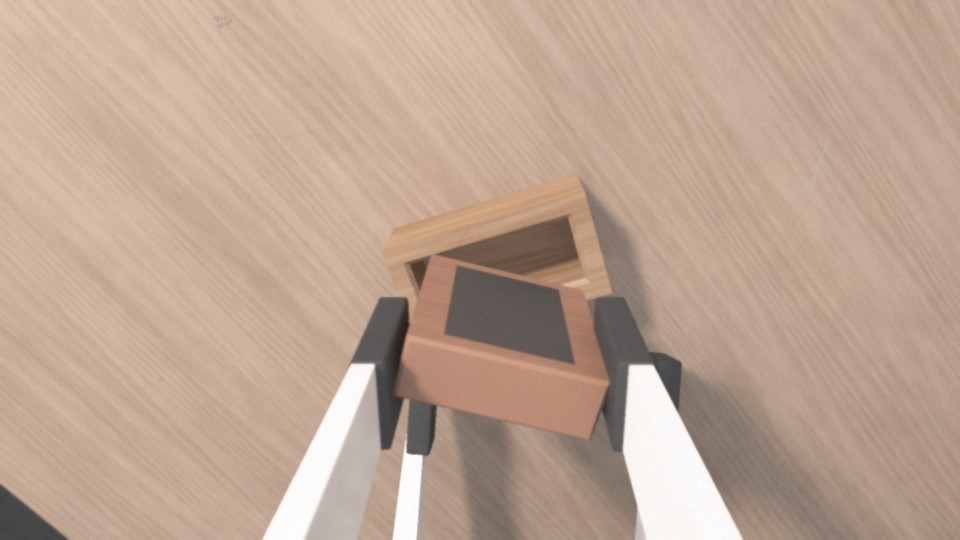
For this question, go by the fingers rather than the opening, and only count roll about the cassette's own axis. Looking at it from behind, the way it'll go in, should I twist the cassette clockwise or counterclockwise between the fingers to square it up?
counterclockwise
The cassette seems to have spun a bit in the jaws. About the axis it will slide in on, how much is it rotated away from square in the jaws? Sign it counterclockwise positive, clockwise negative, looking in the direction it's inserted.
-14°
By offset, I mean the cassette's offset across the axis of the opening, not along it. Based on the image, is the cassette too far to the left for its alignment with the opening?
No
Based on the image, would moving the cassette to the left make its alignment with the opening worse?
No
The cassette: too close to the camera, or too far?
Too far
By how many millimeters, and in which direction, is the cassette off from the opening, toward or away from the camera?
4 mm away from the camera
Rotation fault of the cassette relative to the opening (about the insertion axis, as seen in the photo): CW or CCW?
CW
